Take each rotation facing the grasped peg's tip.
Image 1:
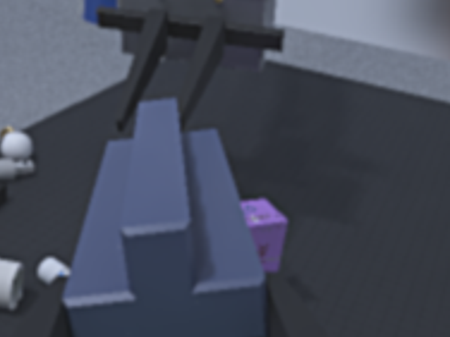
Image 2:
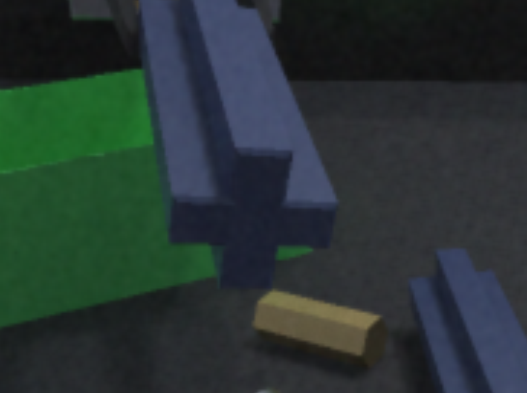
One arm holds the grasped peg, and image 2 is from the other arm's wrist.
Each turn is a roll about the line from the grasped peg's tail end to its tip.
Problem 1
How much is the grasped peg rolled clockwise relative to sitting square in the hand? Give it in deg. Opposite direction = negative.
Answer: 5.8
